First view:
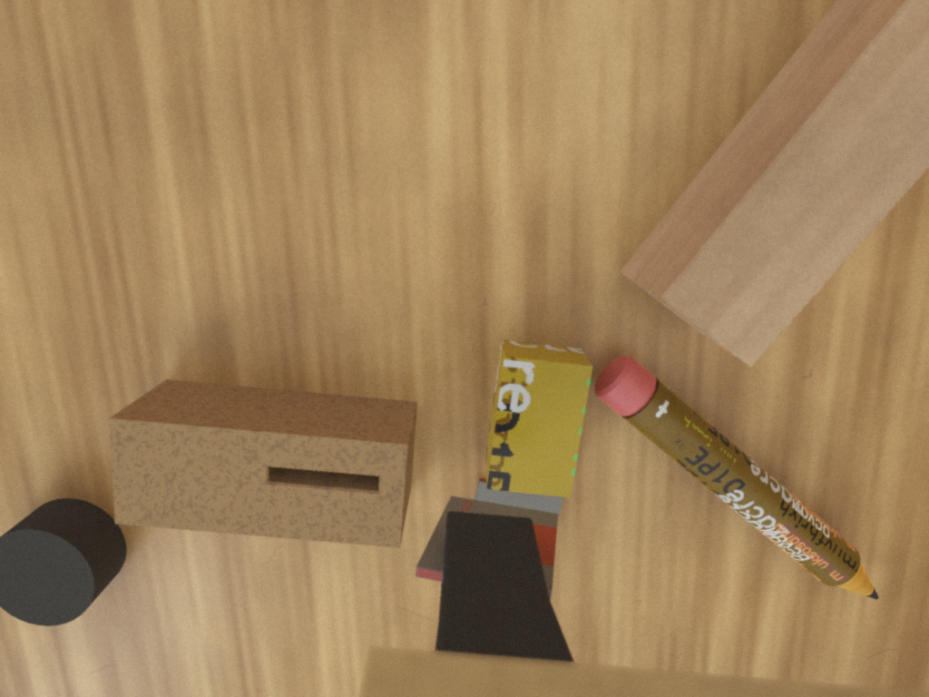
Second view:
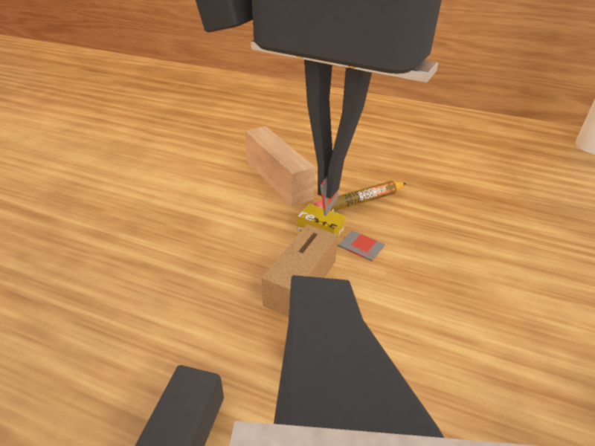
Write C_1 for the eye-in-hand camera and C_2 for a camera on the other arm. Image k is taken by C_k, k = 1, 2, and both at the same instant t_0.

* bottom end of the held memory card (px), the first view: (503, 508)
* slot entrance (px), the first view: (323, 479)
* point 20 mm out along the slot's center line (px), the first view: (301, 525)
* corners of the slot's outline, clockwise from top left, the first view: (267, 467), (379, 477), (378, 492), (267, 482)
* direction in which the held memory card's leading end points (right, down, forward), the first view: [0.18, -0.17, 0.97]
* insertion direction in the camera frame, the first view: [0.01, -0.26, 0.97]
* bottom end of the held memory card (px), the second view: (331, 206)
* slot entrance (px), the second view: (308, 242)
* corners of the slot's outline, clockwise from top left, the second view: (313, 231), (318, 233), (302, 253), (297, 251)
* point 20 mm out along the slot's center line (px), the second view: (309, 221)
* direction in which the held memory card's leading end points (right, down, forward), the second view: [0.12, 0.70, 0.70]
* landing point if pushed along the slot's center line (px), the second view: (330, 213)
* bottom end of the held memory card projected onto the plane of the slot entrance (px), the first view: (502, 493)
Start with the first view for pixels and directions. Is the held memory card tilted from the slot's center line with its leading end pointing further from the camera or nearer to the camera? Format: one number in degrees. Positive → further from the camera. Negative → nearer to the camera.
3.3
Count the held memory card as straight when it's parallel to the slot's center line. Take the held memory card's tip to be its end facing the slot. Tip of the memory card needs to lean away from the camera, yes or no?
No
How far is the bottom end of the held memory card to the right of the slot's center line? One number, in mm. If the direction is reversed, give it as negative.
41.4
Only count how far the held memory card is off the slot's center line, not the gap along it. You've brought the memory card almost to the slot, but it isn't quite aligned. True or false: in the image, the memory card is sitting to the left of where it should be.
False
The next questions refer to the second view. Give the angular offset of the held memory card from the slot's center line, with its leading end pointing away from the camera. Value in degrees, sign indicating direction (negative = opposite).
7.7
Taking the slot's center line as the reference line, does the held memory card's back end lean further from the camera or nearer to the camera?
nearer
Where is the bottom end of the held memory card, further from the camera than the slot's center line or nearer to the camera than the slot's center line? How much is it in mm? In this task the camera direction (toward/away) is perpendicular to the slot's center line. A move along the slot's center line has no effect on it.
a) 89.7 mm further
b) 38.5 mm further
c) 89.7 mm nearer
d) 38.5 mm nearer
b
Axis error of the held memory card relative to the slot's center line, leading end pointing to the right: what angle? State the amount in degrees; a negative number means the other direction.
7.9
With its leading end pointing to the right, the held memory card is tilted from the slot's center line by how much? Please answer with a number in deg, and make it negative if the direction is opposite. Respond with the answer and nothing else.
7.9
